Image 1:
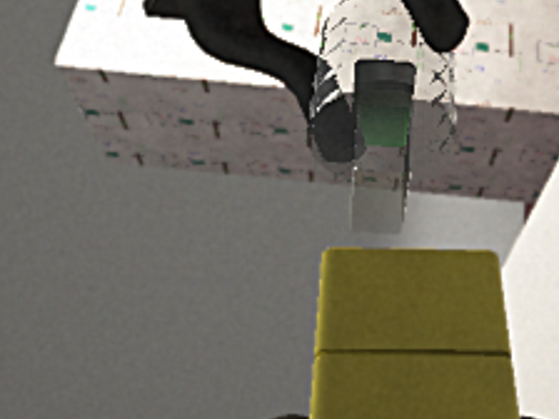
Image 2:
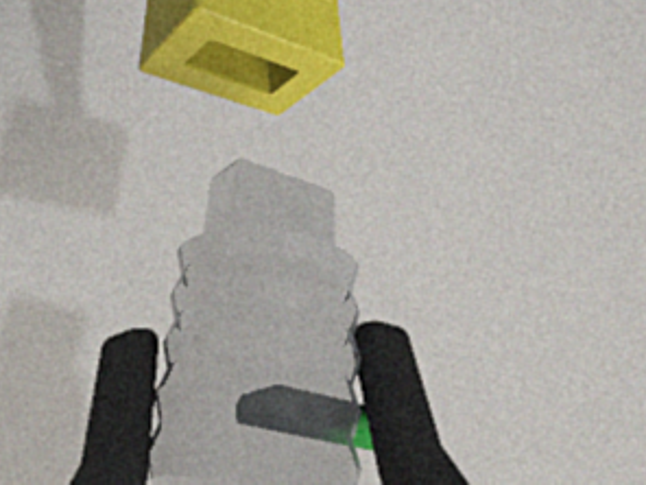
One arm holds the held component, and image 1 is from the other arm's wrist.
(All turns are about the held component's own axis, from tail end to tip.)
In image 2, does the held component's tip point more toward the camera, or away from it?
away
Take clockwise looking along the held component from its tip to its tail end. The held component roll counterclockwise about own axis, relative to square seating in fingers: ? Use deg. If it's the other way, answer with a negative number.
28.6
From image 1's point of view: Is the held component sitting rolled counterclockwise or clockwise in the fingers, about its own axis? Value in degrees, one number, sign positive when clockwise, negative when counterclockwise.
-28.6
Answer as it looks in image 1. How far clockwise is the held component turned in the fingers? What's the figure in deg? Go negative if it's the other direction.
-28.6
